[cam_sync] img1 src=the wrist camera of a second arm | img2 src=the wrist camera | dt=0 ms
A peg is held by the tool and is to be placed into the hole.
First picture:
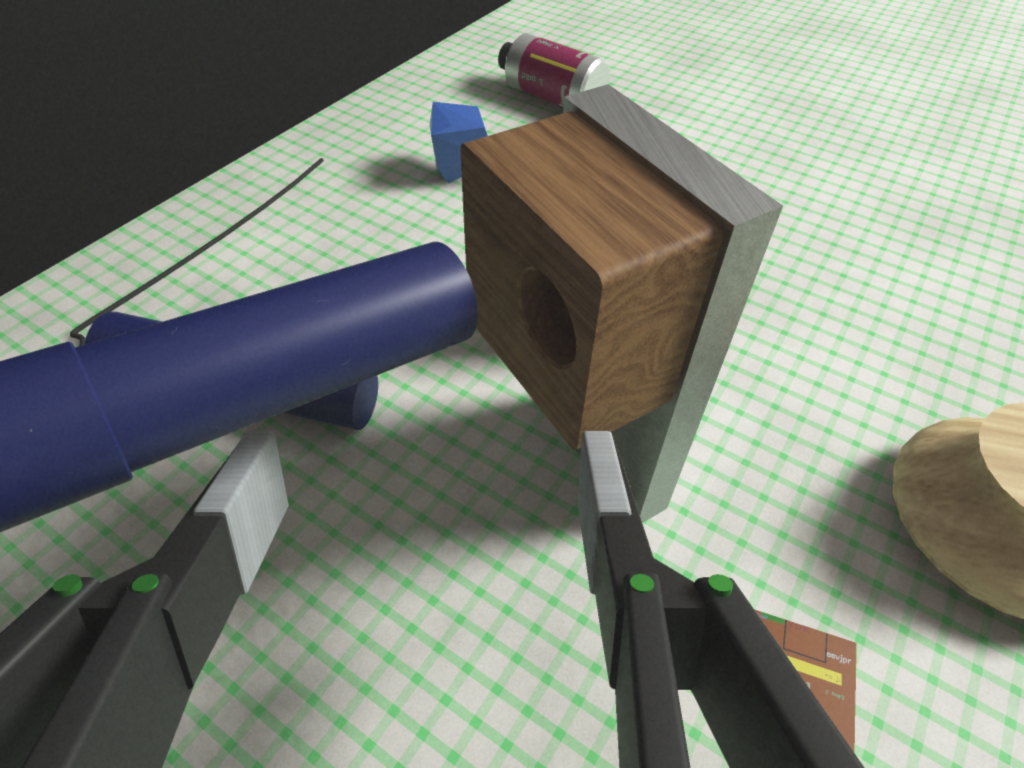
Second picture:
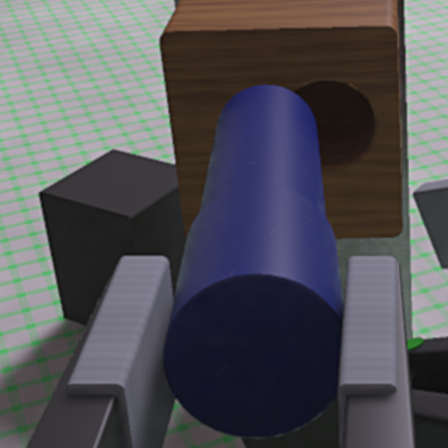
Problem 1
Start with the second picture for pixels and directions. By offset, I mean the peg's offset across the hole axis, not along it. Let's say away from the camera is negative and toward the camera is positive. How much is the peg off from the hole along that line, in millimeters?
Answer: +4 mm
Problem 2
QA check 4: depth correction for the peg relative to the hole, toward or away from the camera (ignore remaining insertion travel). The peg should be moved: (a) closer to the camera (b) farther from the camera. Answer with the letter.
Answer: b
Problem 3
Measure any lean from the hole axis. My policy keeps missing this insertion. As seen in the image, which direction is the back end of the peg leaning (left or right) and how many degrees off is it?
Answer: Right, 4 degrees
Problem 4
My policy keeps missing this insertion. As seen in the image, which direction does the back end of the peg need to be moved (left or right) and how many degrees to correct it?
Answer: Left, 4 degrees
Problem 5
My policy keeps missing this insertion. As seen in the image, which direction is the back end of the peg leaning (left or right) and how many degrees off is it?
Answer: Right, 4 degrees
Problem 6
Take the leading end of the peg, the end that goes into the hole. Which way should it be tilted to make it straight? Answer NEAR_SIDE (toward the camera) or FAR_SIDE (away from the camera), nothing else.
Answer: NEAR_SIDE
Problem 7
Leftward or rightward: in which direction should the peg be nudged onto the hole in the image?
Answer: Rightward
